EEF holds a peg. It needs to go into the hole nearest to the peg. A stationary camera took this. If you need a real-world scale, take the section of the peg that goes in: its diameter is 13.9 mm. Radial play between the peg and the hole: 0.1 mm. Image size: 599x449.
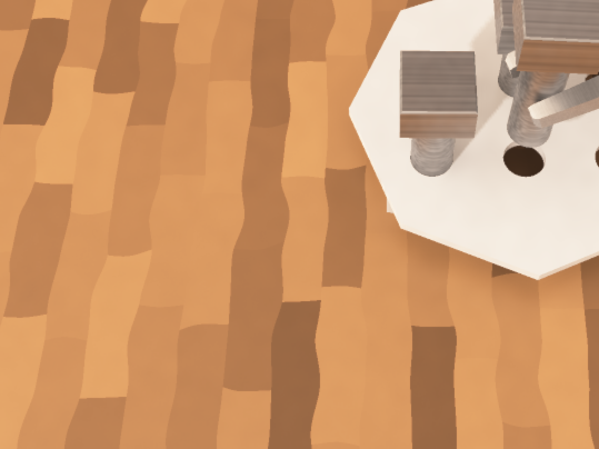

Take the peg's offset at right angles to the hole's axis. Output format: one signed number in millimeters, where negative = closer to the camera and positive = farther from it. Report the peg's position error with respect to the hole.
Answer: -1.3
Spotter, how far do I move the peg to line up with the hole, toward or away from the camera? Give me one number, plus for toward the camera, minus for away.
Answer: -1.3 mm
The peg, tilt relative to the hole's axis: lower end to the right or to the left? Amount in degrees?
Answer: 1.2° left
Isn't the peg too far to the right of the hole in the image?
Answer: No
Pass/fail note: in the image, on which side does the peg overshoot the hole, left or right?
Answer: Left
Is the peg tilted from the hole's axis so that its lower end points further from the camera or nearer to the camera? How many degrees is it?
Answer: 2.6° nearer
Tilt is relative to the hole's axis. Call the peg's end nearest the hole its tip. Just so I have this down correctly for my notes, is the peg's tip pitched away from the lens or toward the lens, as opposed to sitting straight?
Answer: Toward
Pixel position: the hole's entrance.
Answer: [524, 158]
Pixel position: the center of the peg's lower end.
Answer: [527, 132]
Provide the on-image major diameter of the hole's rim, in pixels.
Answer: 43
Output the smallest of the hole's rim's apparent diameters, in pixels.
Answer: 36
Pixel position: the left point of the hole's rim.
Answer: [503, 152]
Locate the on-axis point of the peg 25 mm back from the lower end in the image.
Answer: [540, 85]
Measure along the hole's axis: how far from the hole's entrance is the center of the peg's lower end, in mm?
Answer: 18.2 mm
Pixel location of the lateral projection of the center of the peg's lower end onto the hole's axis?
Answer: [531, 129]
